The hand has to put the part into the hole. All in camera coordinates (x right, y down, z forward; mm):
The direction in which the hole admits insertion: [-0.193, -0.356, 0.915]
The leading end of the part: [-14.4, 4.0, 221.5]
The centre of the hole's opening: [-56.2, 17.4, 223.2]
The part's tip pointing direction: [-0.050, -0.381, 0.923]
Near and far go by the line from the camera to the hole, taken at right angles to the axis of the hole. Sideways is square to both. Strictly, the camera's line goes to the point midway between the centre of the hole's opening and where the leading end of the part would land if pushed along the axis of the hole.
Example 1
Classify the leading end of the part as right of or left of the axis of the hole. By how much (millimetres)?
right, 42.3 mm
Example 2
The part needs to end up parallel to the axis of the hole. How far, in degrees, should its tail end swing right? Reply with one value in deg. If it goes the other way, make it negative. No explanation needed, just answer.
8
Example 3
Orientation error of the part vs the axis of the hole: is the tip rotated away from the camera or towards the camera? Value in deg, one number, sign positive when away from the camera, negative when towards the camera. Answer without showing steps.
-1
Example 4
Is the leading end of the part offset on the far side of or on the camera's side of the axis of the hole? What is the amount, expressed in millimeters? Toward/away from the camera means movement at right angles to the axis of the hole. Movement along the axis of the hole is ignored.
camera's side, 11.0 mm
